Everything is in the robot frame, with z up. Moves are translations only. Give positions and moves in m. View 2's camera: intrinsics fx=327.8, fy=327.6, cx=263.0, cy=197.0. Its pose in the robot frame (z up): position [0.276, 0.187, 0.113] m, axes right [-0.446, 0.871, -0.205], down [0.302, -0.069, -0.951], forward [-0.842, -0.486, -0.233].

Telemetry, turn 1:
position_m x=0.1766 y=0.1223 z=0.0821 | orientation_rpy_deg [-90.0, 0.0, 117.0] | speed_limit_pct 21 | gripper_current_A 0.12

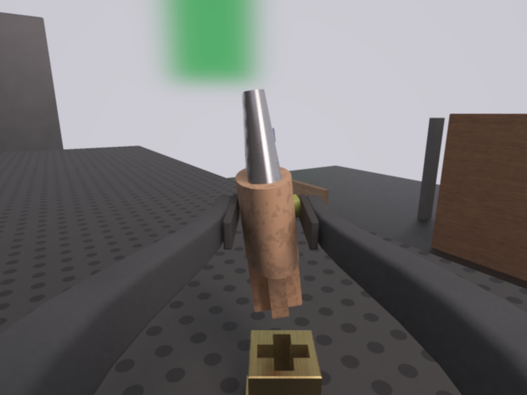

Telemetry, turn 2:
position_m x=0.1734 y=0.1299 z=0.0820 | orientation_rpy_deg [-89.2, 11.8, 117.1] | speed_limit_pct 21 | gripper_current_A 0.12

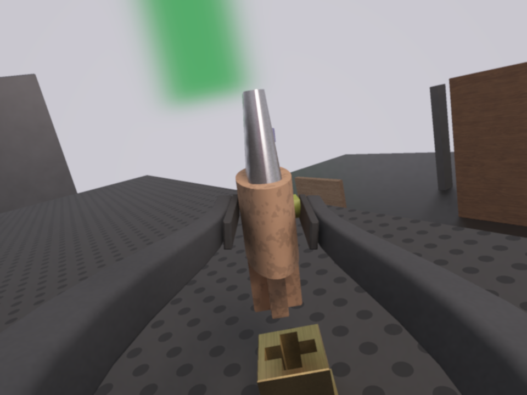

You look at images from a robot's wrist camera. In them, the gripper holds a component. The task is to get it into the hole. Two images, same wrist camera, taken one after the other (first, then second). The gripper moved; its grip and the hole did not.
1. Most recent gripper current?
0.12 A
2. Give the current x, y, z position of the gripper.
x=0.1734 y=0.1299 z=0.0820
